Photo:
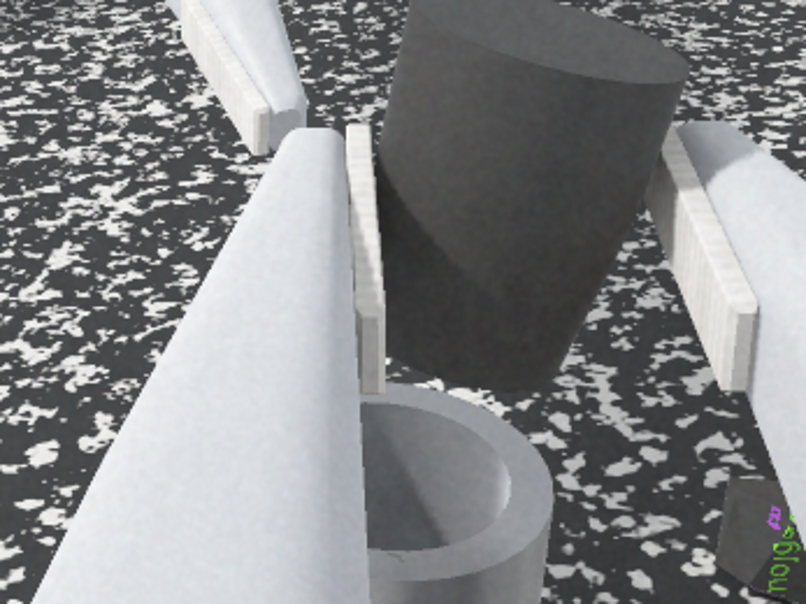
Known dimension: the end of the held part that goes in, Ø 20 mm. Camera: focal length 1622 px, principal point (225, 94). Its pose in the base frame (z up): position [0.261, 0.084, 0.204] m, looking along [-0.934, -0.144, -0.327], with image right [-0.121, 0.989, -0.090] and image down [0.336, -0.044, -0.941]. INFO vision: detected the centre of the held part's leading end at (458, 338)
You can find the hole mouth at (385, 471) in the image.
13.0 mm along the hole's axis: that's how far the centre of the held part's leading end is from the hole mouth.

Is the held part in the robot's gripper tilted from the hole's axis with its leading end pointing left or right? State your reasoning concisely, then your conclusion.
Leading end at (458, 338)
20 mm back along its center line: (526, 105)
If it were straight, that would be at (480, 105)
The difference has a component of 46.7 px right
At about 13.5 px/mm, that's 46.7 / 13.5 = 3.5 mm
Its rear end leans asin(3.5 / 20) = 10° that way, so its leading end points left
Answer: Left
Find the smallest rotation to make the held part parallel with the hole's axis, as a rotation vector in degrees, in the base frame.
[10, 5, -1]
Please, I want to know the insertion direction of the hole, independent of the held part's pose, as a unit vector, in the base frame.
[-0.04, -0.13, -0.99]
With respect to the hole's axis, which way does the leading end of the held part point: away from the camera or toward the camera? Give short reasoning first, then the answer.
If it were straight, the held part would be seen about 60° from end-on
It's seen about 66° from end-on
Its rear end leans 66 - 60 = 6° away from the camera, so its leading end points toward the camera
Answer: Toward
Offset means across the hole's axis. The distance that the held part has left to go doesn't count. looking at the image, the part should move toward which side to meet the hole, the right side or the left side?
the left side
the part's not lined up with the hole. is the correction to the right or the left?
to the left
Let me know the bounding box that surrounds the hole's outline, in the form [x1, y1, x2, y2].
[261, 402, 509, 550]
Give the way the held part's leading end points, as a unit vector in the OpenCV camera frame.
[-0.22, 0.93, 0.31]
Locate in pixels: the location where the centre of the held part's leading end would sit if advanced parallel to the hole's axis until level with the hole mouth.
(444, 474)
